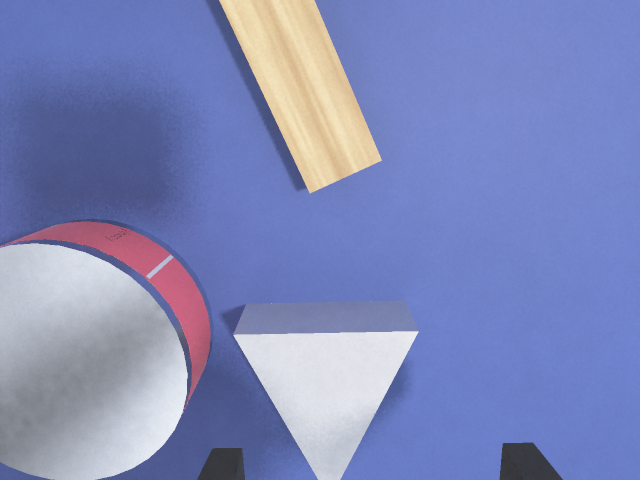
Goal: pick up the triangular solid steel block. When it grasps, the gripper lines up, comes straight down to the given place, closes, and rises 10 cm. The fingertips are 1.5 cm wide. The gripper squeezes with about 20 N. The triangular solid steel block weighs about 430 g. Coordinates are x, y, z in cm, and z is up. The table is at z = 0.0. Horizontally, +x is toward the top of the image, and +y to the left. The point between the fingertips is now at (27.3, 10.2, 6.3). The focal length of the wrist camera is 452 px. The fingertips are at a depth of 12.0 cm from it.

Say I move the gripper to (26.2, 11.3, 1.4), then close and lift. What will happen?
It's held firmly, and lifts cleanly.

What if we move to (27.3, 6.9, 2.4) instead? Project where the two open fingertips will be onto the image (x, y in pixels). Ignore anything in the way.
(357, 389) and (553, 385)
